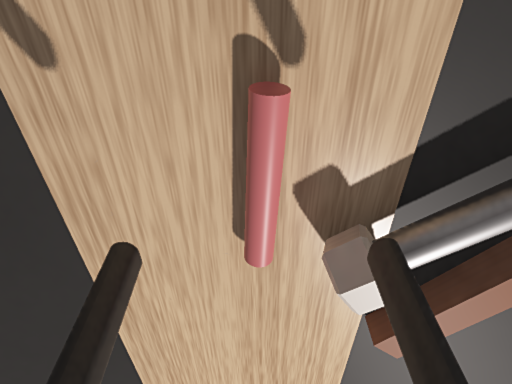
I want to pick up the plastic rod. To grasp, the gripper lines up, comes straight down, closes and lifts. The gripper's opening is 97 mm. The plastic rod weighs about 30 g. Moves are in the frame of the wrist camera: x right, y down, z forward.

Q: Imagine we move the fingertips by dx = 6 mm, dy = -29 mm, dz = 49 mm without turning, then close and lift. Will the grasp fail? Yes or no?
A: No

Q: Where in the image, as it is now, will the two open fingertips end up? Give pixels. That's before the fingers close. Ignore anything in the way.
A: (181, 187) and (348, 185)

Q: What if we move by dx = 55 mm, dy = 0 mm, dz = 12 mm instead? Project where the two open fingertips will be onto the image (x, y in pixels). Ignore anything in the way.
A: (268, 248) and (476, 245)

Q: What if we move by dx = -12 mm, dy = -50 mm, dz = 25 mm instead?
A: (135, 145) and (326, 143)
